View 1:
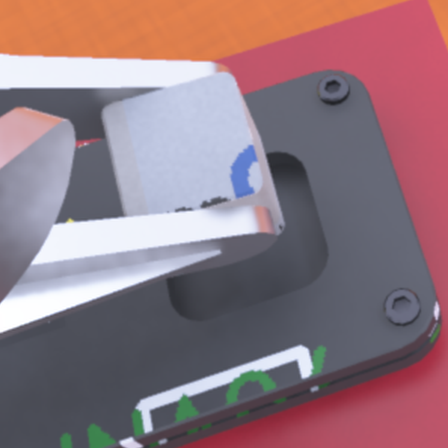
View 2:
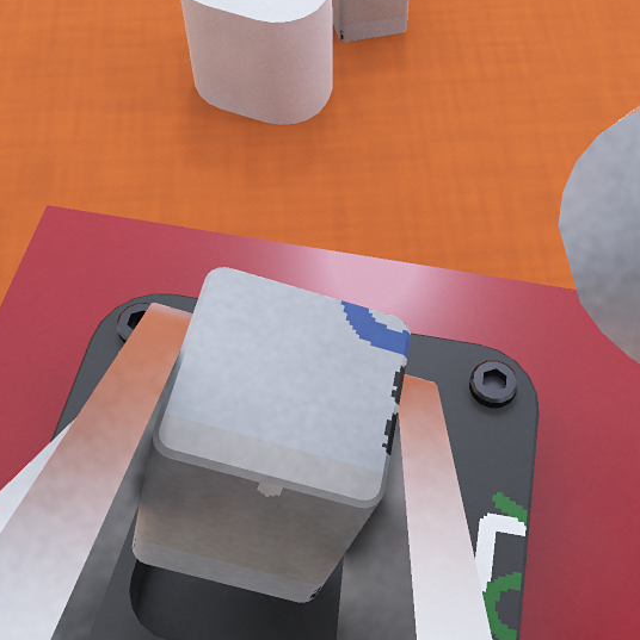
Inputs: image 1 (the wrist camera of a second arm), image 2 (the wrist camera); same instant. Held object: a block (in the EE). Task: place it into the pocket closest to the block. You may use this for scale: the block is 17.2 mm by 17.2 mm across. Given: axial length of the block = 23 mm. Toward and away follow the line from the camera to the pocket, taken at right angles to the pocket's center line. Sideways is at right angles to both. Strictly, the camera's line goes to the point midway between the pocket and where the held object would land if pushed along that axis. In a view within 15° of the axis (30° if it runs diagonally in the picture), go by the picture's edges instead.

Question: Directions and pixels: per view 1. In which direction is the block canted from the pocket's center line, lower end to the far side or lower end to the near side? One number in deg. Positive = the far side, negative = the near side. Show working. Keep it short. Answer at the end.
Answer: If it were straight, the block would be seen about 32° from end-on
It's seen about 19° from end-on
Its top leans 32 - 19 = 13° to the near side, so its lower end points to the far side
Final answer: 13

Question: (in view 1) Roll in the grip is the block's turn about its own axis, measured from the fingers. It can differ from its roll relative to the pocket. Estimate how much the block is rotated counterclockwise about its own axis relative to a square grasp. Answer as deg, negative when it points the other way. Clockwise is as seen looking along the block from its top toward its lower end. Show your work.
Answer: Across its lower end, its midline runs from (160, 212) to (269, 180)
Square in the fingers, that would run from (160, 212) to (269, 180)
So it's rolled about 0°
Final answer: 0

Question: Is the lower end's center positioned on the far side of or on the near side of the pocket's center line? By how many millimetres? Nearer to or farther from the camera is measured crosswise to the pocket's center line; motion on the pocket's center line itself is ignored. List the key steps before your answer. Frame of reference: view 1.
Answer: View 1: lower end at (215, 196), pocket at (239, 232)
View 2: lower end at (245, 496), pocket at (271, 529)
Let g be the gap along the axis, d the offset away from view 1's camera, and s the offset to the right in view 1
s ≈ 0.0 mm
In view 1 it looks 6.4 mm out along the axis: 0.5 g + 0.87 d = 6.4
In view 2 it looks -1.9 mm across the axis (right is positive): -1.0 d + 0.07 s = -1.9
Solving: g = 9.5 mm, d = 1.9 mm
Final answer: 1.9 mm to the far side
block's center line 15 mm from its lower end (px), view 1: (194, 165)
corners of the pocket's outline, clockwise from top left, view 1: (149, 190), (298, 143), (336, 277), (175, 331)
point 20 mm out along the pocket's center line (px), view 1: (199, 172)
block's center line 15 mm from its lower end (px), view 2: (273, 425)
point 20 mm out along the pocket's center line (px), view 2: (258, 448)
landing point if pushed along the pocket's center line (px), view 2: (252, 531)
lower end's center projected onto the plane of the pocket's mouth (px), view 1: (233, 223)
